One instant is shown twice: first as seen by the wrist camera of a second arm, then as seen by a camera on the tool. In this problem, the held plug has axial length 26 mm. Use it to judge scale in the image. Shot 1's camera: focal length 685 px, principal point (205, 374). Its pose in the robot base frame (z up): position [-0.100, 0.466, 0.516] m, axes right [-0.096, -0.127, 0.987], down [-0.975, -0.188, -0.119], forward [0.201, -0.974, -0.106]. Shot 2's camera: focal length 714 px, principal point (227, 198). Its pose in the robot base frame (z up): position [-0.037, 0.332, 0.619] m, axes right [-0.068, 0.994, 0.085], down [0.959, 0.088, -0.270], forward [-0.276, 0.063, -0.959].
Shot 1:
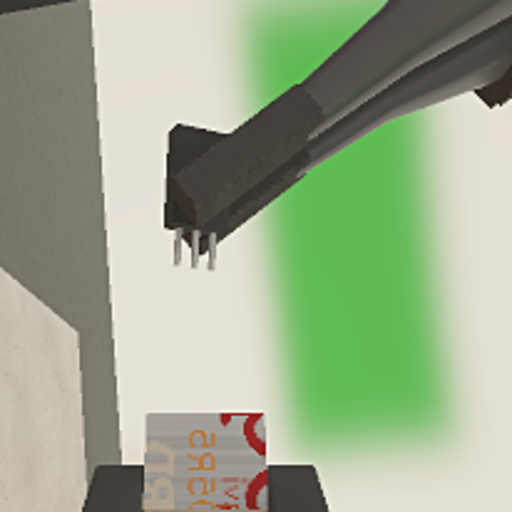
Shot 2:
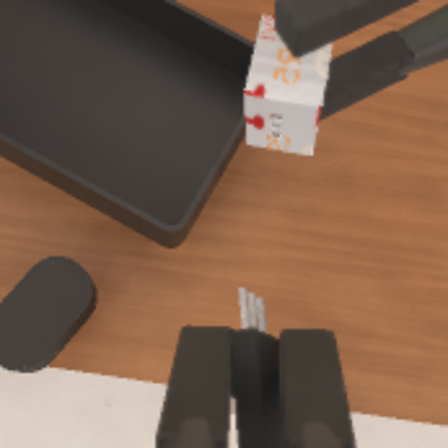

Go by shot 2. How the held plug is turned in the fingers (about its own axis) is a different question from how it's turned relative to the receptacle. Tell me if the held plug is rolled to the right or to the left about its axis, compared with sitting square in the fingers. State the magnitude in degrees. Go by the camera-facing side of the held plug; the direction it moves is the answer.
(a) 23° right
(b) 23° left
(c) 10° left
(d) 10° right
b
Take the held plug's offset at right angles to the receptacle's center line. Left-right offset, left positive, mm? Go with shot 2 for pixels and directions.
-2 mm
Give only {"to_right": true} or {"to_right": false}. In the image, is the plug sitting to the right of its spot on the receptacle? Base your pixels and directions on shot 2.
{"to_right": true}
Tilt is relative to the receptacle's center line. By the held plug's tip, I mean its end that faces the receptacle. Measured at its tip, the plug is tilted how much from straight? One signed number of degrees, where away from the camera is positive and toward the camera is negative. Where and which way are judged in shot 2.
+4°
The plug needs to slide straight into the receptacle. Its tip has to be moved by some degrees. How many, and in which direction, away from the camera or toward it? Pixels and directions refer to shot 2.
4 degrees, toward the camera.
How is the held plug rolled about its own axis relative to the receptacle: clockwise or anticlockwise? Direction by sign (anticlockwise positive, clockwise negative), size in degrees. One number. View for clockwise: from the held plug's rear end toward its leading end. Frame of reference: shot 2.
23
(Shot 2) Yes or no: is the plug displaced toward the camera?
No
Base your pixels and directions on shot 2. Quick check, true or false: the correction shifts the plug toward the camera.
True
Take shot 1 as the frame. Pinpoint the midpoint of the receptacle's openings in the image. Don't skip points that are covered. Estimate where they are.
(205, 423)
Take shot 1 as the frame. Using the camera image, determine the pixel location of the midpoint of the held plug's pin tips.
(194, 267)
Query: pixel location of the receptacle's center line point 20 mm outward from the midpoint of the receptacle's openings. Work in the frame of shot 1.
(205, 319)
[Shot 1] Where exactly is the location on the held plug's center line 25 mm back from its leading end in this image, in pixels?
(200, 137)
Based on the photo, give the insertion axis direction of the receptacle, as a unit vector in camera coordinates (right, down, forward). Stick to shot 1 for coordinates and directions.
[0.00, 0.94, -0.34]
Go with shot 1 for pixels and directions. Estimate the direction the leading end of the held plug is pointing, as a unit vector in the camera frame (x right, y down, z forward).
[-0.05, 1.00, -0.05]
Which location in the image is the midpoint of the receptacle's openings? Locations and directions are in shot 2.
(276, 126)
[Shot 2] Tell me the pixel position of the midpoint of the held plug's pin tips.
(251, 293)
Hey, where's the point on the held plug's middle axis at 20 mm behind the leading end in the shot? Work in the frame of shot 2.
(264, 418)
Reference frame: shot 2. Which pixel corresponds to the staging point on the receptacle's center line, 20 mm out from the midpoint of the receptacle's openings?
(254, 231)
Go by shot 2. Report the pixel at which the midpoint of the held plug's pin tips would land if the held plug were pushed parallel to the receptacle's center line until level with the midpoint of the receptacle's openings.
(284, 133)
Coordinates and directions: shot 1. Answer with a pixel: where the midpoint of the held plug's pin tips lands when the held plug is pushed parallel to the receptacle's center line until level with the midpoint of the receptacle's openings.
(193, 421)
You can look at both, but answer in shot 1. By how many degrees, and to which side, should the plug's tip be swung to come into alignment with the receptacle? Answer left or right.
3 degrees, right
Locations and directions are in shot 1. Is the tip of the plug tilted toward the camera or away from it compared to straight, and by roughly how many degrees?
Away from the camera, 17°
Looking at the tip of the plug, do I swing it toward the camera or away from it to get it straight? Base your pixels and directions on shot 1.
Toward
